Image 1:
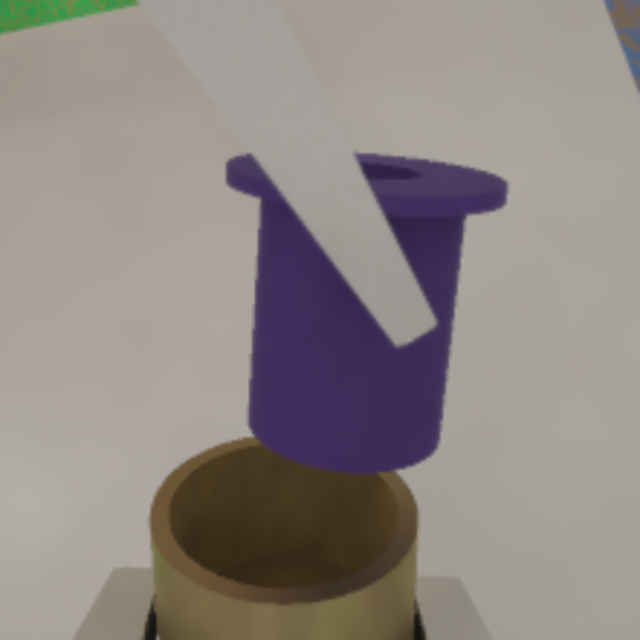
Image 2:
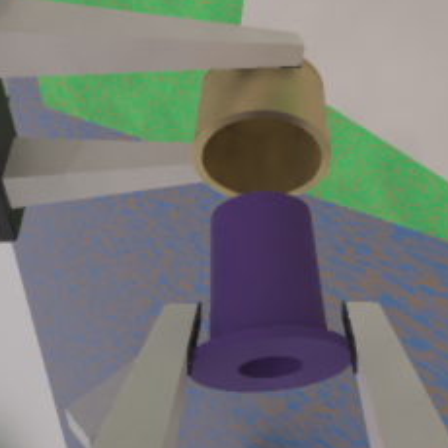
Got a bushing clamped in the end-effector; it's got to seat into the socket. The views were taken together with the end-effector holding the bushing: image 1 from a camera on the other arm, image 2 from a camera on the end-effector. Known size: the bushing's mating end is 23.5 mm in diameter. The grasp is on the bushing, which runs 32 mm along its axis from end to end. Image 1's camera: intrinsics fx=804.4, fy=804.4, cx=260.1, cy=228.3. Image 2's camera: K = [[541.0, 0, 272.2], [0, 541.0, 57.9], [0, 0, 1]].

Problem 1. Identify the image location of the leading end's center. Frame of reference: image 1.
x=342, y=423
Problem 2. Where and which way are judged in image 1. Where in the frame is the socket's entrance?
x=283, y=505
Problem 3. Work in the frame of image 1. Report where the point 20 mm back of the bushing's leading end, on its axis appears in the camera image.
x=356, y=267
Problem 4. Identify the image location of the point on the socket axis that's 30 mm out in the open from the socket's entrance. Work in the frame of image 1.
x=280, y=284
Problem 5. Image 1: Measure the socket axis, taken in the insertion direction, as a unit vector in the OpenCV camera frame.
[0.02, 0.96, 0.30]
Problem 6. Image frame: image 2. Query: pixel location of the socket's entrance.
x=261, y=159
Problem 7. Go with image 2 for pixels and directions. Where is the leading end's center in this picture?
x=261, y=218
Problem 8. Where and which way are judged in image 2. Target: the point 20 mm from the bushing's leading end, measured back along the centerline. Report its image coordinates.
x=266, y=306
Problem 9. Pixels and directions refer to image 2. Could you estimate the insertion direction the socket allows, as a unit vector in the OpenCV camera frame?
[-0.01, -0.64, 0.77]
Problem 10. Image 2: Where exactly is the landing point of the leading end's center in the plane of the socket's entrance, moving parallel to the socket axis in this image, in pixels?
x=261, y=179
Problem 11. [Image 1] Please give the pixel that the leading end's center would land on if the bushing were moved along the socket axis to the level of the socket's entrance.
x=341, y=502
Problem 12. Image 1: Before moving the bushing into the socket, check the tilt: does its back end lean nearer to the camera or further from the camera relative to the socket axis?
Further
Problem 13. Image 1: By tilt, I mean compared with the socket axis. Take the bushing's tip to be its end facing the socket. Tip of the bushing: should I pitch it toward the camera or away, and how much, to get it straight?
Away, 4.6°
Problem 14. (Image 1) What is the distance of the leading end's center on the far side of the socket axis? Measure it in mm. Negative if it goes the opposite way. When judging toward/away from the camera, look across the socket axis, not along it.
0.9
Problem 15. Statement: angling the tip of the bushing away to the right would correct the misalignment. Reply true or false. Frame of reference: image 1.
true
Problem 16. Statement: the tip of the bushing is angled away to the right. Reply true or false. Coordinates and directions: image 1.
false
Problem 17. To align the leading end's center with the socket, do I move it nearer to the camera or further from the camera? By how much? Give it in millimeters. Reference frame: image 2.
7.5 mm nearer
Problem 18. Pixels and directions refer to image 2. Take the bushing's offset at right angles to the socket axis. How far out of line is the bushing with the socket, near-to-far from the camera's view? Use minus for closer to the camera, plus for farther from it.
+7.5 mm
